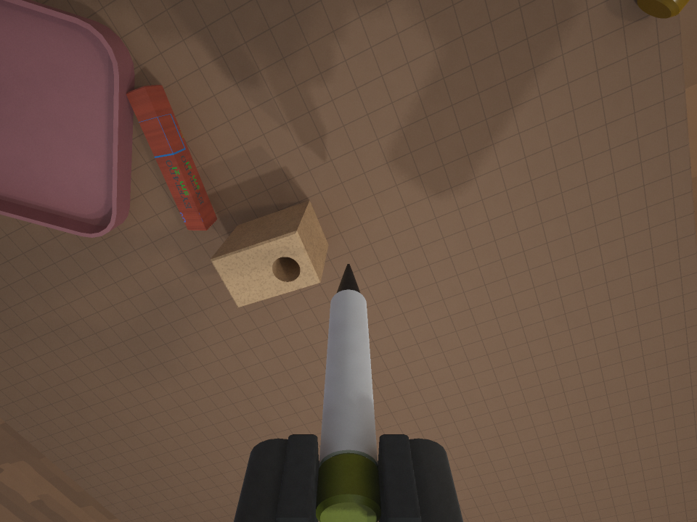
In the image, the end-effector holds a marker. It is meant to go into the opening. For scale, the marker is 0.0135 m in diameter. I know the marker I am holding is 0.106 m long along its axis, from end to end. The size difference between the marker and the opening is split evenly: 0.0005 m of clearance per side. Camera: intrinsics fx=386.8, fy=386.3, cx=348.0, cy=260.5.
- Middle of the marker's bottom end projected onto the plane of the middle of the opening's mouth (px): (350, 245)
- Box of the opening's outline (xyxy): [272, 256, 300, 281]
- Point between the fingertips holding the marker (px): (348, 462)
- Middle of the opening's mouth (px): (286, 269)
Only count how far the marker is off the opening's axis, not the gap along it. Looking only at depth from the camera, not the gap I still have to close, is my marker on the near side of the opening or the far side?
It's on the near side.
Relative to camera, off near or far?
Near
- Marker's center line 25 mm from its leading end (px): (348, 296)
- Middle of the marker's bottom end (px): (348, 265)
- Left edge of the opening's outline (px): (272, 266)
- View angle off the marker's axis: 29°
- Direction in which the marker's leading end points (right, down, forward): [0.00, -0.48, 0.88]
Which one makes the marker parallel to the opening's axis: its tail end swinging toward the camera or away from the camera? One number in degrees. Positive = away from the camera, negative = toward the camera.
-1
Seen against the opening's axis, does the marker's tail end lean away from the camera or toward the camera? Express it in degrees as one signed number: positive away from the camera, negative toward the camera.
+1
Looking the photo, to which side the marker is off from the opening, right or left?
Right
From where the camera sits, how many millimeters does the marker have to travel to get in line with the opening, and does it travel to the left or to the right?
28.0 mm, to the left
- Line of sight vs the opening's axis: 30°
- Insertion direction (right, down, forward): [0.04, -0.45, 0.89]
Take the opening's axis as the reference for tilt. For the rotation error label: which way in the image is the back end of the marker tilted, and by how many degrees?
Right, 3°
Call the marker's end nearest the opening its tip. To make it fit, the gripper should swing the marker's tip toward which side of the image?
Right
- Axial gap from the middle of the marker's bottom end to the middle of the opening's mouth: 21.7 mm
